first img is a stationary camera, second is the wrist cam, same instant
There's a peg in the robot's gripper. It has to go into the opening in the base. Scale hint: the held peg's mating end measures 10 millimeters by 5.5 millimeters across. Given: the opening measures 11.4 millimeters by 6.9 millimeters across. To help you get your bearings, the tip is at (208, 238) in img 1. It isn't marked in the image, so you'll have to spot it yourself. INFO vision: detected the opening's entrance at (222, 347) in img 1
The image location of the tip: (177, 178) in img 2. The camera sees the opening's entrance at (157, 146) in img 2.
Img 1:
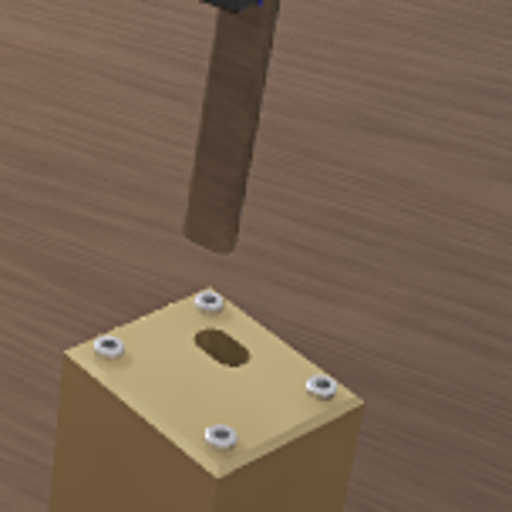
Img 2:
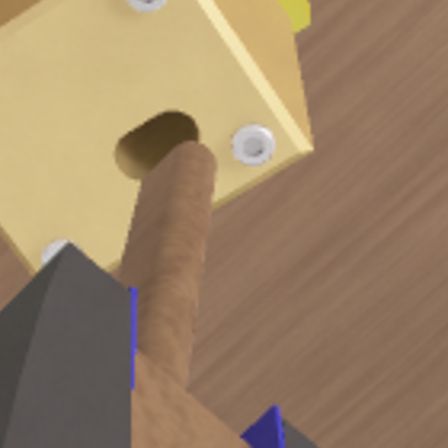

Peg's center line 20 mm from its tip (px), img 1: (225, 142)
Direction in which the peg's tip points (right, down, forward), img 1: [-0.10, 0.78, 0.61]
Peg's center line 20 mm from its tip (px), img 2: (162, 257)
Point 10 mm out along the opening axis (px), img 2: (154, 176)
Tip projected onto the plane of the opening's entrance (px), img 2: (180, 112)
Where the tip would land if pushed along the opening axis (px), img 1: (194, 337)
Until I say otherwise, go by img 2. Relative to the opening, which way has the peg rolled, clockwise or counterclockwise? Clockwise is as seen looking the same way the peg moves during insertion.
Counterclockwise
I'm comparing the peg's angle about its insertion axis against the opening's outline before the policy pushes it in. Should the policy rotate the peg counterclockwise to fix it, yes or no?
No.
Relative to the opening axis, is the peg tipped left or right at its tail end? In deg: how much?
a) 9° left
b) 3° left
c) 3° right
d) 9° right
b
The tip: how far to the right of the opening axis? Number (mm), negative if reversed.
2.7
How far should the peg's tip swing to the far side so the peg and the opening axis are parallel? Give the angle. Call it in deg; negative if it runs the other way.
1
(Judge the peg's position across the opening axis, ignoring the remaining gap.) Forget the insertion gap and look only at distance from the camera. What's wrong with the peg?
Too close to the camera.
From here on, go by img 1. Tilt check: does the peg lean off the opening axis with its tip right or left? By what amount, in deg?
1° left
